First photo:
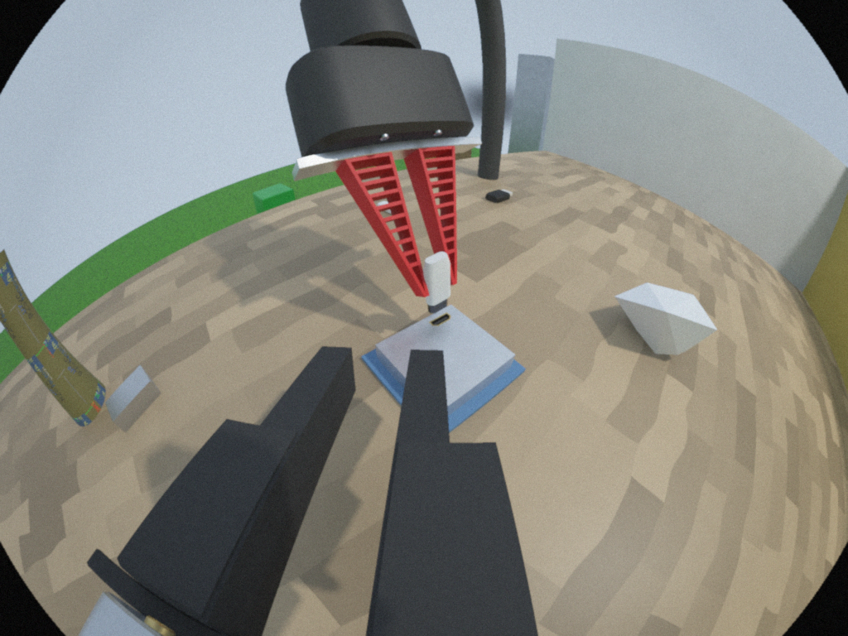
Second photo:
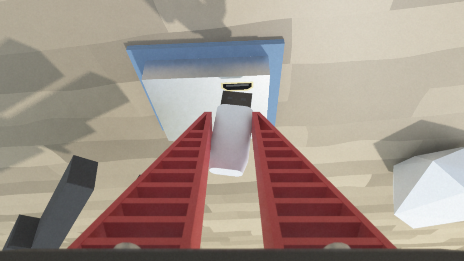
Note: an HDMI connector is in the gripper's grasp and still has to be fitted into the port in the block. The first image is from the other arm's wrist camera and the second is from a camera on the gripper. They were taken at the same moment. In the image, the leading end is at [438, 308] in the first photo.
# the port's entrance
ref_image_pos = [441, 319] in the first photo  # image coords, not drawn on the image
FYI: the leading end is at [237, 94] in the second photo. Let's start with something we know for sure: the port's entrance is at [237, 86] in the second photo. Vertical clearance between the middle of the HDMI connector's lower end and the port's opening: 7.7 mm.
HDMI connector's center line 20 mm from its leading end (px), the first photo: [437, 285]
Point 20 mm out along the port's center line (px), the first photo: [443, 296]
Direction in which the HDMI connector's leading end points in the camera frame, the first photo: [0.07, 0.67, 0.74]
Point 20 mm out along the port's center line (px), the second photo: [237, 119]
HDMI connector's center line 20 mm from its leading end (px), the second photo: [232, 129]
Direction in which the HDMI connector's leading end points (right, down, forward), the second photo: [0.13, -0.84, 0.52]
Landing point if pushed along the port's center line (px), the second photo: [237, 82]
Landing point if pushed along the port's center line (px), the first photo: [438, 317]

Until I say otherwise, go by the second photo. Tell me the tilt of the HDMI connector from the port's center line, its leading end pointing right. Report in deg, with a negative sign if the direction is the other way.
+7.3

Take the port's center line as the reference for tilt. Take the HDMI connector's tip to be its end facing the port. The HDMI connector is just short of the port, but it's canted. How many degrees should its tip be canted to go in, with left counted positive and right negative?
+7.3°

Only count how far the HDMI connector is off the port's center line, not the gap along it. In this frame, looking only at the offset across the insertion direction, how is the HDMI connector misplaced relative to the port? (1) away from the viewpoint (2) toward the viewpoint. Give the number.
2

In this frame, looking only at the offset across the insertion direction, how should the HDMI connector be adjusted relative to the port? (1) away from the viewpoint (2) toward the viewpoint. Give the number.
1

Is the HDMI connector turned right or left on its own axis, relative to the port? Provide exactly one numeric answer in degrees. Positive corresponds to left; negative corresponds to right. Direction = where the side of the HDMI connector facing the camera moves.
-3.0

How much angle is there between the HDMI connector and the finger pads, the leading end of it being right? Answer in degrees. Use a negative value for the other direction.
+7.3
